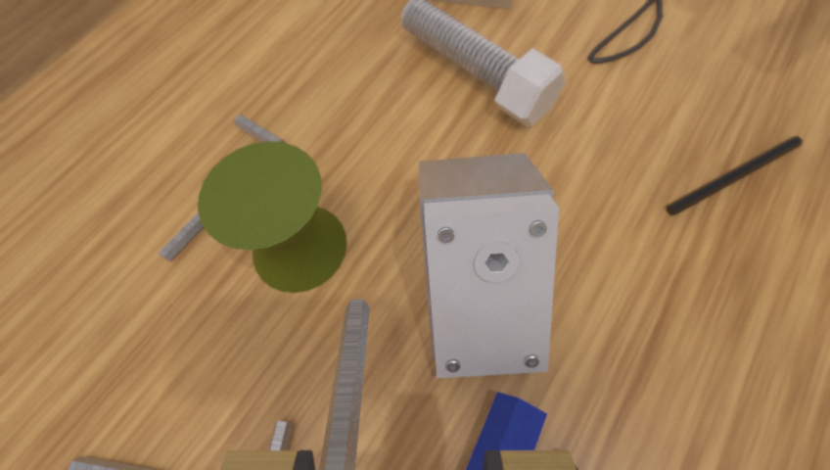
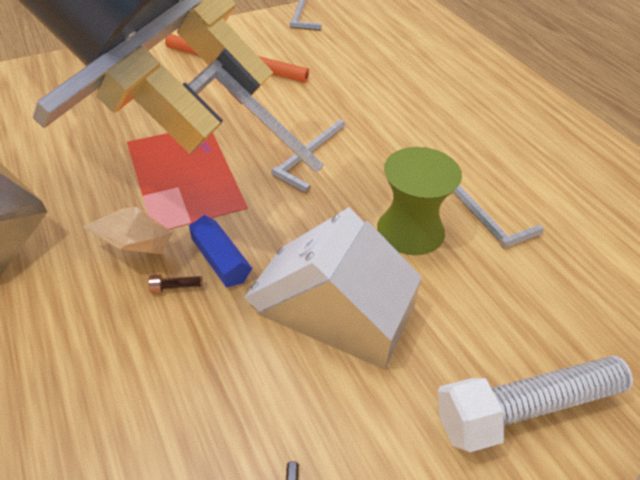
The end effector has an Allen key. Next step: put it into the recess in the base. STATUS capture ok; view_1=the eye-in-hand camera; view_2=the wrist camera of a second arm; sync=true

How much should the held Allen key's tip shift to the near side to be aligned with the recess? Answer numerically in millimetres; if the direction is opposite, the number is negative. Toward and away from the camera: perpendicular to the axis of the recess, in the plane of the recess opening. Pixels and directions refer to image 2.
+25.2

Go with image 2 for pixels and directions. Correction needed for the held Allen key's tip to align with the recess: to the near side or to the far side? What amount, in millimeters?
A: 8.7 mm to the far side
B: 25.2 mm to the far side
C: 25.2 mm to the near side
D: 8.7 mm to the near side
C

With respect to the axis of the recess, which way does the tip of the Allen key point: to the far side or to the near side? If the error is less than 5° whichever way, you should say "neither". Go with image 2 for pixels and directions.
neither

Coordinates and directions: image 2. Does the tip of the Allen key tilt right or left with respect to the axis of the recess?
right

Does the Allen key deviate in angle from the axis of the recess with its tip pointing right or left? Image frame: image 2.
right

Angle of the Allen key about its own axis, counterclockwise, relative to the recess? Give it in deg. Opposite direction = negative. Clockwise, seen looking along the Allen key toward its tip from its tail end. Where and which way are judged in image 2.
-4.5
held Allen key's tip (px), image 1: (357, 306)
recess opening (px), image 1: (496, 263)
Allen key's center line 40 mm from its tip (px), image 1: (339, 447)
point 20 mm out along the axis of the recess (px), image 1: (510, 304)
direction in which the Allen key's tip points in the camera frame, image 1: [-0.03, -0.48, 0.88]
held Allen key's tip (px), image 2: (320, 168)
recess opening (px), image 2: (307, 243)
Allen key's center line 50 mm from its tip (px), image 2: (241, 94)
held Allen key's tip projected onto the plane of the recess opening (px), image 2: (343, 193)
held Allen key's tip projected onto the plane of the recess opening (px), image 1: (364, 273)
